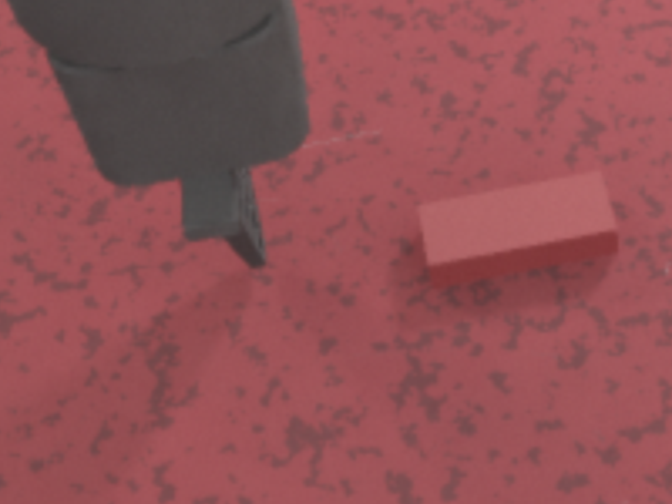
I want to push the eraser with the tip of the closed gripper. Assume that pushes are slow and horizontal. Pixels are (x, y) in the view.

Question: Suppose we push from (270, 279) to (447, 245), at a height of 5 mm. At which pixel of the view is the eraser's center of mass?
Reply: (517, 229)

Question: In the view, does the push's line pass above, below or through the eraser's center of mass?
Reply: Through it

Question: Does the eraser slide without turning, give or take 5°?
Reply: Yes.
